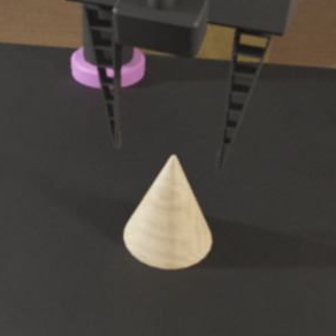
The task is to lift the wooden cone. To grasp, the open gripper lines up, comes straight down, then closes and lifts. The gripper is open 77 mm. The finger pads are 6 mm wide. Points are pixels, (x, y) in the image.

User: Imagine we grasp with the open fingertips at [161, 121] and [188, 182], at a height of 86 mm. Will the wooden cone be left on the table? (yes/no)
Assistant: yes
